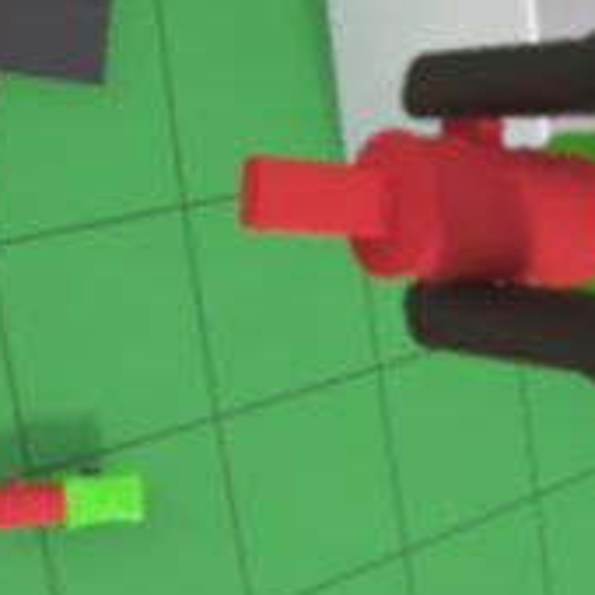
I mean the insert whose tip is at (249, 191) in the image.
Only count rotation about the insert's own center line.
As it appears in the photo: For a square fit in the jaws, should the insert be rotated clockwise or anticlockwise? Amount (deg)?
2° clockwise
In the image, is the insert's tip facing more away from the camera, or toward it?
Toward
